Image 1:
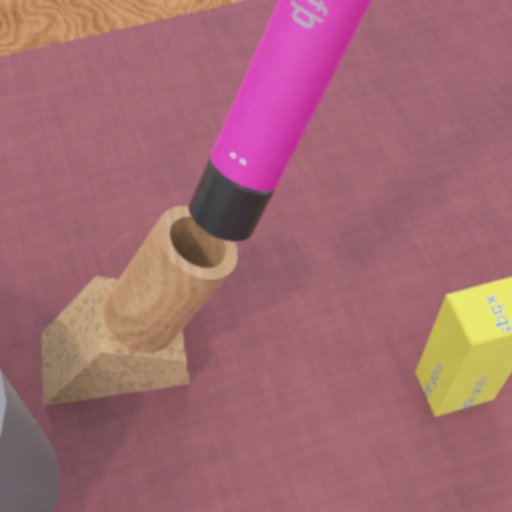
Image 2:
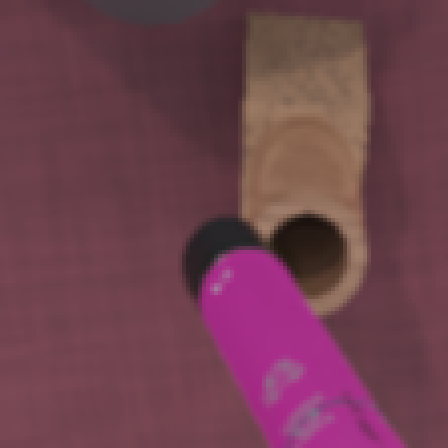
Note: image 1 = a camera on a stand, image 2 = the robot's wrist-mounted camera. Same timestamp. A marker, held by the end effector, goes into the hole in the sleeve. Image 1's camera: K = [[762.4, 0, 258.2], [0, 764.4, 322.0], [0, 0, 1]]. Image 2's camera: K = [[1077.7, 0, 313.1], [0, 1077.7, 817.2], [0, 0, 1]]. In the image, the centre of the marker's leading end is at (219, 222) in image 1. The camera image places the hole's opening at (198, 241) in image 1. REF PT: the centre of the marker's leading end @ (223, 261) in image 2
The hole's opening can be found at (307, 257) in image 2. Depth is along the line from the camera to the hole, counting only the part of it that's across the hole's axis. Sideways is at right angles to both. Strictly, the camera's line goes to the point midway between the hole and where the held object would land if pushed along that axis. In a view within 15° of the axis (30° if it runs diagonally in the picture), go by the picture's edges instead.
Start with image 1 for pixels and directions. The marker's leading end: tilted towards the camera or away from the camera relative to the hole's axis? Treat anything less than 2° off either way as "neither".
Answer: towards
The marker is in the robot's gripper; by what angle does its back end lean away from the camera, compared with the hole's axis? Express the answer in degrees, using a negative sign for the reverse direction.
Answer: +13
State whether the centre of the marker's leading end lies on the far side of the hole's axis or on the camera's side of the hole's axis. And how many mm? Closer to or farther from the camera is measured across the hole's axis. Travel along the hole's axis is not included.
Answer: camera's side, 18.4 mm
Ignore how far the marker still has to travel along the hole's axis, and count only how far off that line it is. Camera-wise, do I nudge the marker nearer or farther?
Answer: farther
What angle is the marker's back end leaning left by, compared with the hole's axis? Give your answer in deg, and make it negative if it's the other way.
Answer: +10
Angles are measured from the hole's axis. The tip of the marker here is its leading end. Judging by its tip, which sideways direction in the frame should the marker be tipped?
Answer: Left
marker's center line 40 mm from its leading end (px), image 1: (298, 55)
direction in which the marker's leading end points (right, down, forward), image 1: [-0.41, 0.72, 0.56]
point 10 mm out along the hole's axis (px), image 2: (308, 281)
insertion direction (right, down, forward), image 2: [-0.03, -0.78, 0.63]
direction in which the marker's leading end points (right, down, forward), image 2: [-0.31, -0.74, 0.60]
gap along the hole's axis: 26.6 mm
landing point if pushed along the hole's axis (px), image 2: (227, 196)
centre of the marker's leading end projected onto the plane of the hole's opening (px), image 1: (170, 286)
